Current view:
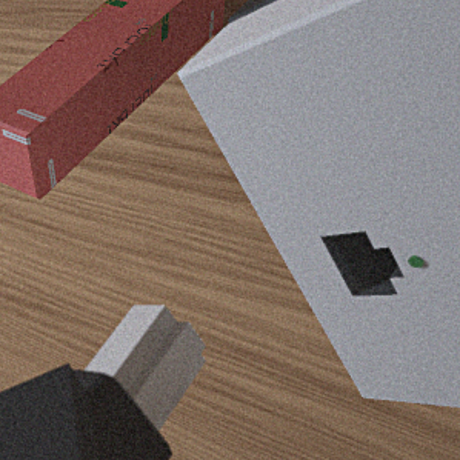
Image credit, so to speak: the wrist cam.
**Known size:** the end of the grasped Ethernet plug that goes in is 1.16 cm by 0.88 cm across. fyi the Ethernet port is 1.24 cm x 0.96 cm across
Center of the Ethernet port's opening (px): (358, 265)
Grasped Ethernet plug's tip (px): (170, 331)
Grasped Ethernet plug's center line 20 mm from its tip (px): (95, 436)
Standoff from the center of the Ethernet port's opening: 26.9 mm
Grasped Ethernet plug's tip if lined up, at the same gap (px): (276, 389)
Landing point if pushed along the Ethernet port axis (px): (257, 222)
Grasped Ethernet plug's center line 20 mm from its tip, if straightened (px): (91, 430)
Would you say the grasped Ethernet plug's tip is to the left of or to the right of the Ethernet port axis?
Left
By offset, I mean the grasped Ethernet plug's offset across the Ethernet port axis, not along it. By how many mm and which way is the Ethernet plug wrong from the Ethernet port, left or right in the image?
16.4 mm left
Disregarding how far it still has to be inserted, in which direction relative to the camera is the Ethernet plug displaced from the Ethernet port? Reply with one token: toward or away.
away
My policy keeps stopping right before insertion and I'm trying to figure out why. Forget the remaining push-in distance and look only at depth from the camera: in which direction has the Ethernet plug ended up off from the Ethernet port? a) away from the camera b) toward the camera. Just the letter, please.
a
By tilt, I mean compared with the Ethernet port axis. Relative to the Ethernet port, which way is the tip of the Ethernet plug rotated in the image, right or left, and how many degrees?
Left, 3 degrees
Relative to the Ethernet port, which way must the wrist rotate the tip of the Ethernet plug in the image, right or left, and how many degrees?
Right, 3 degrees
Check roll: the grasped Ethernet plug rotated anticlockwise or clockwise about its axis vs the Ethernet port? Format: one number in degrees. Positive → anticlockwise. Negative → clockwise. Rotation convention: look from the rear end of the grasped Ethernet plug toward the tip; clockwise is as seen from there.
-1
